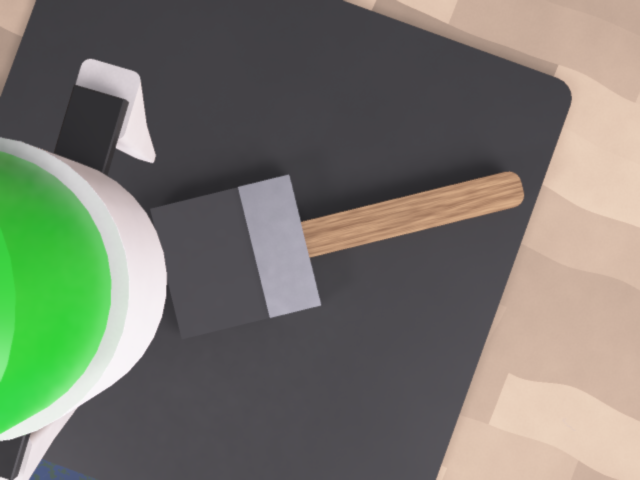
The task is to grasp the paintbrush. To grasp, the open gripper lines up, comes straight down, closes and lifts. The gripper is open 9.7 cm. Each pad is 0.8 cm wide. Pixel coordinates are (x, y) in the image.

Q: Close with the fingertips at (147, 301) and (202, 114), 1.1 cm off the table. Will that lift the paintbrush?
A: No
